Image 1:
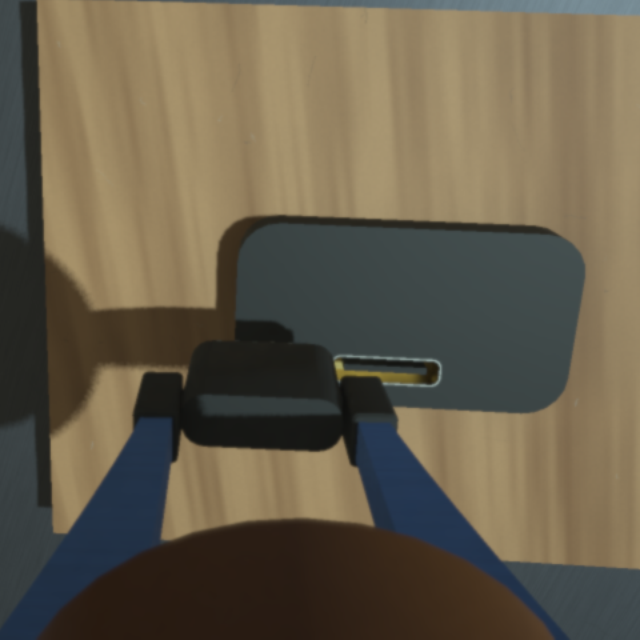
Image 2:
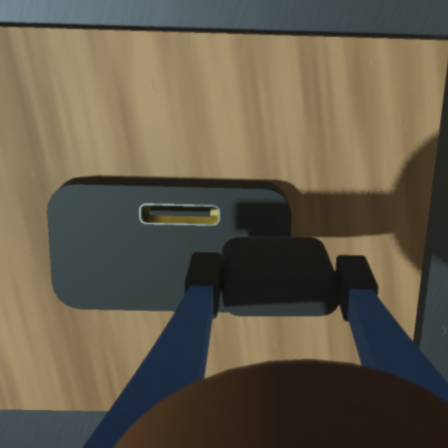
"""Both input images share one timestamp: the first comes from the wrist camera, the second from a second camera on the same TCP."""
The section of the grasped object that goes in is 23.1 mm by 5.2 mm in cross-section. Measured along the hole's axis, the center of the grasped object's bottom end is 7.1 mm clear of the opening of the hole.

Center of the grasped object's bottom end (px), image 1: (262, 352)
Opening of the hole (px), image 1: (385, 370)
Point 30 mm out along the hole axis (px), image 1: (411, 438)
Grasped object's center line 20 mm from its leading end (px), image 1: (261, 394)
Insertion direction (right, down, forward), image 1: [0.06, -0.26, 0.96]
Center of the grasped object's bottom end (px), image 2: (272, 244)
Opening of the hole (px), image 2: (179, 214)
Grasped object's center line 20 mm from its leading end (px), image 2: (277, 275)
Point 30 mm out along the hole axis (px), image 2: (167, 257)
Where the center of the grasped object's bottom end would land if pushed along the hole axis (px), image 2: (270, 235)
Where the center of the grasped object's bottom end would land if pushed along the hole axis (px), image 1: (262, 339)
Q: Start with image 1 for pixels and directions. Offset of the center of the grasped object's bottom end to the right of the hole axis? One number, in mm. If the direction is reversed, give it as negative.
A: -26
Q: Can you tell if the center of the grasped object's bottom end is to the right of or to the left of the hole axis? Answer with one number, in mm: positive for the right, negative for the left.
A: -26
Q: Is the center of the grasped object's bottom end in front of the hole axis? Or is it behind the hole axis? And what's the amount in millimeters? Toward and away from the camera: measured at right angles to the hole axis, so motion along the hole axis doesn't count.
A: In front, 13 mm
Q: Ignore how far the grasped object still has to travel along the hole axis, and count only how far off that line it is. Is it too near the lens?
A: Yes
